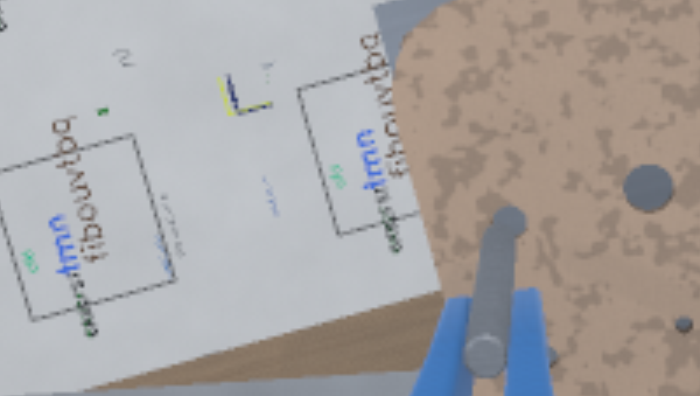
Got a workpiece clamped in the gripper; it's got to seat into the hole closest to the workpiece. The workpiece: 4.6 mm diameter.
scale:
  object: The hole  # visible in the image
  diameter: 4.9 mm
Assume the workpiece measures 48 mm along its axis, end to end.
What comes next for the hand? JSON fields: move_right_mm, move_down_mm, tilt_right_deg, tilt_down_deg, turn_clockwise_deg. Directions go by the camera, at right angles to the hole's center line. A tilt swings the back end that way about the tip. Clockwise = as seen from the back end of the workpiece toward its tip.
{"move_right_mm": 1.0, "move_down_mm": -0.8, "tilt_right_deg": -2, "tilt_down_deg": -2, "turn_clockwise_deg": 0}
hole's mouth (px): (509,223)
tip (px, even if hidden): (499,239)
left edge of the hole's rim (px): (492,222)
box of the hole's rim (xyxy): [492, 205, 527, 240]
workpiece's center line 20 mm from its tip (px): (494,281)
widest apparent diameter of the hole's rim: 35 px
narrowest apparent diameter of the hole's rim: 34 px

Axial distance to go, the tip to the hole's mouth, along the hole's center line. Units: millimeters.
Unclear from nearly end-on: about 3 to 24 mm. A side view would help.
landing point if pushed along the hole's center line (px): (502,228)
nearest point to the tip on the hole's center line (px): (507,233)
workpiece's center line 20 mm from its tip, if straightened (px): (489,274)
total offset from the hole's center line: 1.3 mm
